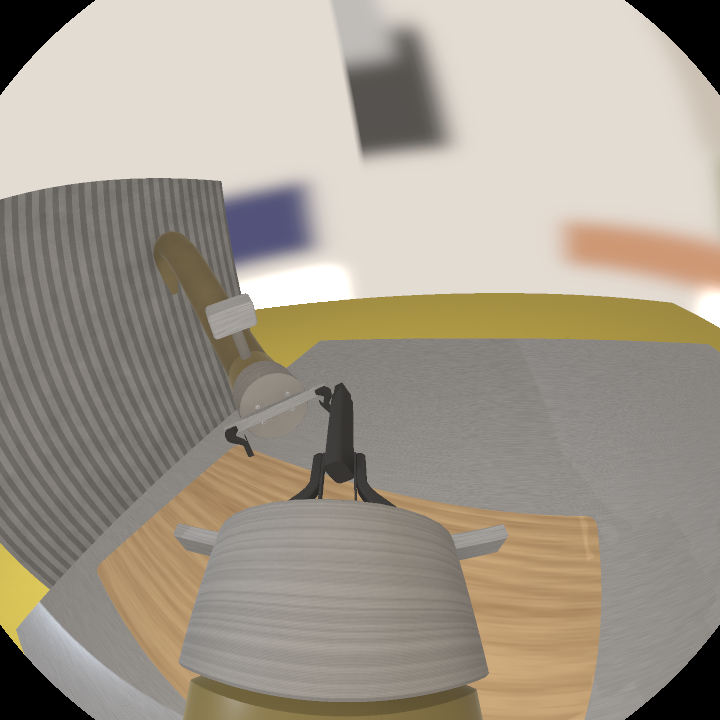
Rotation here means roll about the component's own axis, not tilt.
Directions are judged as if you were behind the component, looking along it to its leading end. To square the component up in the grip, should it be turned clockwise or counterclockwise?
clockwise
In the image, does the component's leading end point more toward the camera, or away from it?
away
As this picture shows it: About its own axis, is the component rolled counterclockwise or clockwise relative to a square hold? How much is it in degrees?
counterclockwise, 29.7°
